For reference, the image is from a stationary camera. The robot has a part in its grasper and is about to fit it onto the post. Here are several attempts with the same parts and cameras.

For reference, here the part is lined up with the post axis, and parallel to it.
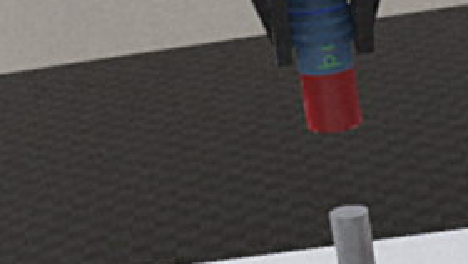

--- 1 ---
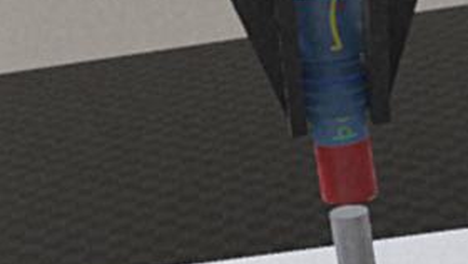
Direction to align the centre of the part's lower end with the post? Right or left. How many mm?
Left, 1.1 mm
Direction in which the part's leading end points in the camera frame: [0.17, 0.98, 0.13]

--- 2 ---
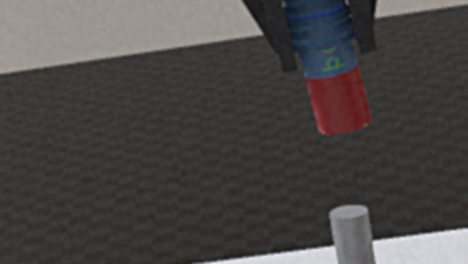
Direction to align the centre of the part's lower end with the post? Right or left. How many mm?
Left, 2.9 mm
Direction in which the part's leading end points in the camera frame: [0.27, 0.96, 0.12]

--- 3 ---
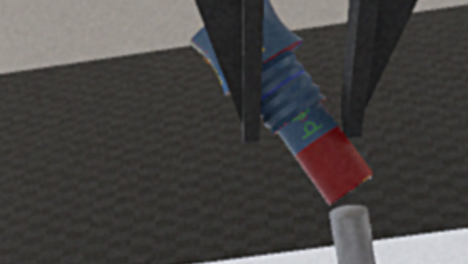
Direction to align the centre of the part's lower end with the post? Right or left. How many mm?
Left, 1.8 mm
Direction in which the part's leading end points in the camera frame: [0.55, 0.79, -0.26]

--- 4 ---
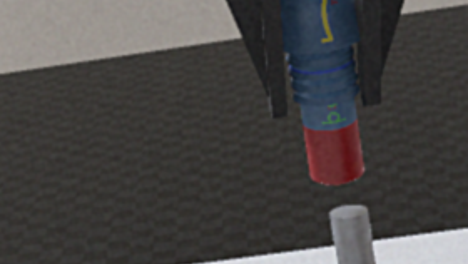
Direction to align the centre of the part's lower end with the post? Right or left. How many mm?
Right, 1.4 mm
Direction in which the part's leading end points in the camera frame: [0.18, 0.95, 0.26]
